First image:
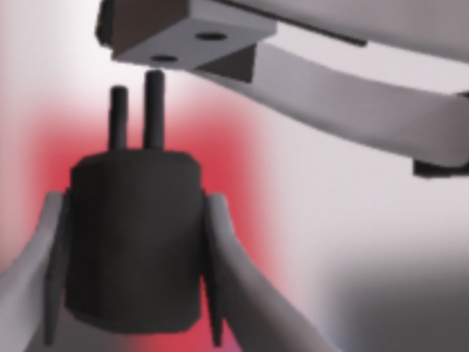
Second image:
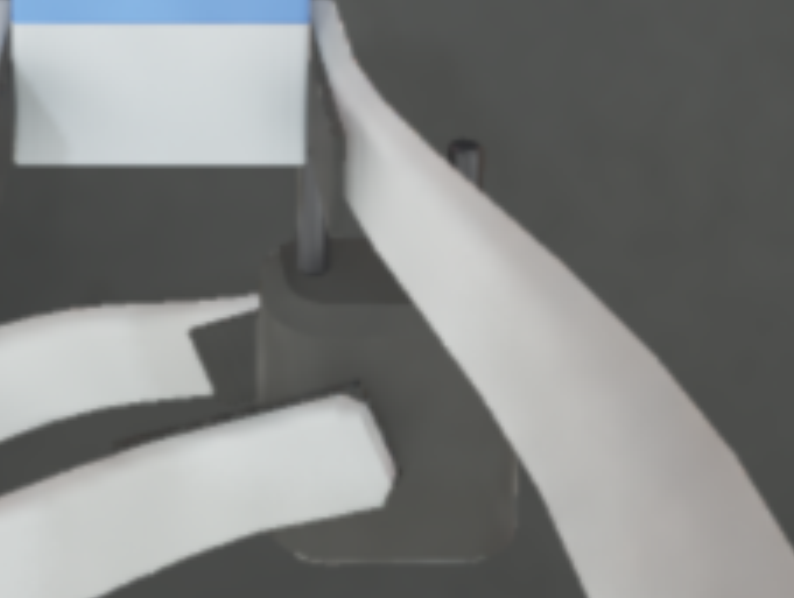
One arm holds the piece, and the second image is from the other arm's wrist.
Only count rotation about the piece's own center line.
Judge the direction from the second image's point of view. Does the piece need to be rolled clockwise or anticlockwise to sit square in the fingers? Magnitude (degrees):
clockwise, 24°
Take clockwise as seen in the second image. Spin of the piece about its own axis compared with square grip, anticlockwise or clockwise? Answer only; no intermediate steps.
anticlockwise
